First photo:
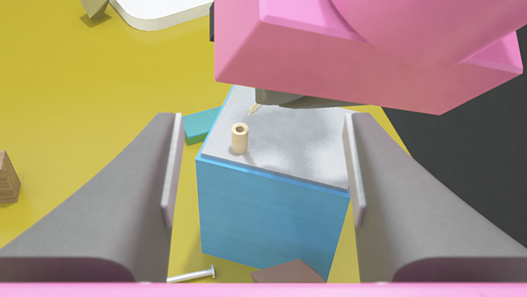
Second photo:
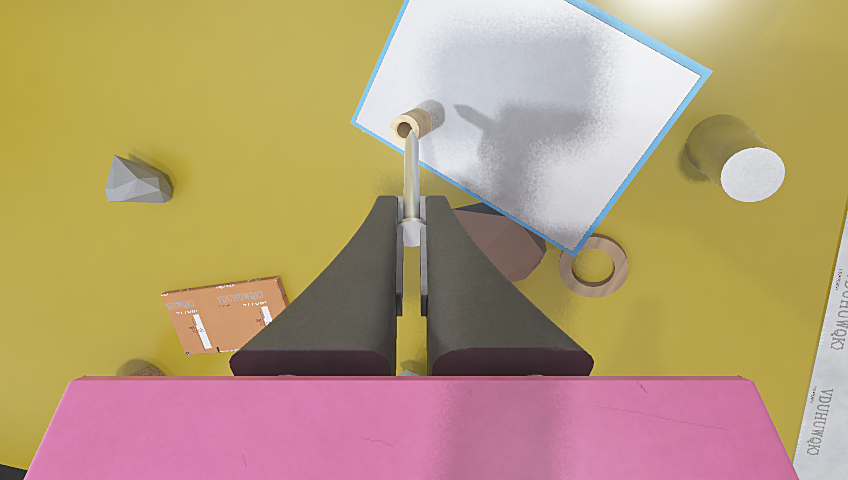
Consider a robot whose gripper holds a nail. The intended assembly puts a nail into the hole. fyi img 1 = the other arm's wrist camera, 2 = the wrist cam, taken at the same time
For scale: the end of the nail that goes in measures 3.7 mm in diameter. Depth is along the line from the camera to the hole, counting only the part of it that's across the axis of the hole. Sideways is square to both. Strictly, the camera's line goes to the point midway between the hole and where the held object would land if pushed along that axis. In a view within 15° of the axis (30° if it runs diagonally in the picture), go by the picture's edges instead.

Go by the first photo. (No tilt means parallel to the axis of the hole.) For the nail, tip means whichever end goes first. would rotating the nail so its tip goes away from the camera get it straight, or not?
no
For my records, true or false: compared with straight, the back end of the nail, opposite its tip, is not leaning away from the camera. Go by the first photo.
True
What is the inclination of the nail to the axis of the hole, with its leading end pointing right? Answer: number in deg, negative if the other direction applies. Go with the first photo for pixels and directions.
-20.2
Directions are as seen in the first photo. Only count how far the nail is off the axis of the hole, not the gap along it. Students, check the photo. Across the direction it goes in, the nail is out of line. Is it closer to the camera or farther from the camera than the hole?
Farther
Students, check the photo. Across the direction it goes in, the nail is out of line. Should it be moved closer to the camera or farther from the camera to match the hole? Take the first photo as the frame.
Closer
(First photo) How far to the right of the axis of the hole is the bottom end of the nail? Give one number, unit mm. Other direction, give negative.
4.1
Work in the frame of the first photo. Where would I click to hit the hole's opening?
(240, 128)
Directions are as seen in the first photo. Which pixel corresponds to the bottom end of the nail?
(248, 114)
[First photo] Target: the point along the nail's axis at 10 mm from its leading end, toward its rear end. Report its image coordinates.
(256, 107)
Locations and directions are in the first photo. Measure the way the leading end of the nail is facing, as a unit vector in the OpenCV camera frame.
[-0.39, 0.29, 0.87]
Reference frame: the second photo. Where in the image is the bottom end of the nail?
(411, 130)
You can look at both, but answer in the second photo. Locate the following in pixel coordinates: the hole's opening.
(404, 130)
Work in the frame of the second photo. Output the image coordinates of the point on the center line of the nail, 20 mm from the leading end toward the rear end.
(411, 181)
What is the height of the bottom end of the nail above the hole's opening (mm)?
7.4
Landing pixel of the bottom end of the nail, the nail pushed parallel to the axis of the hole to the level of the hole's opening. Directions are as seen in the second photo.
(419, 125)
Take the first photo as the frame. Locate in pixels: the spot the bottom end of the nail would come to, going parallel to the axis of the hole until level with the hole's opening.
(248, 125)
